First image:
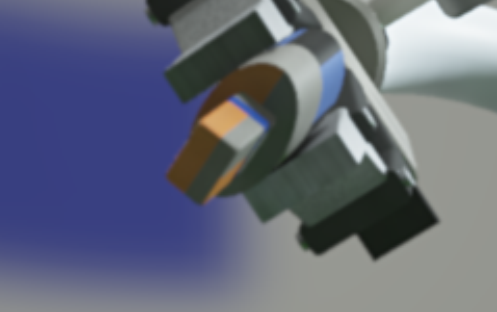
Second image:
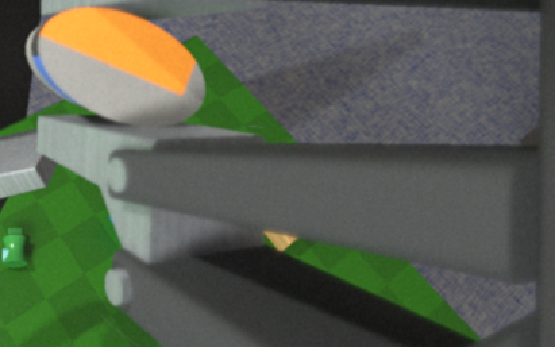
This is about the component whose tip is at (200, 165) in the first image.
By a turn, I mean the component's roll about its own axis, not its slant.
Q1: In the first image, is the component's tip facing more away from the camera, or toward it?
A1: Toward
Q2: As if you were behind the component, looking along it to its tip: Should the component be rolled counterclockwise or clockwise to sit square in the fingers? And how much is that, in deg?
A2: Counterclockwise, 21 degrees
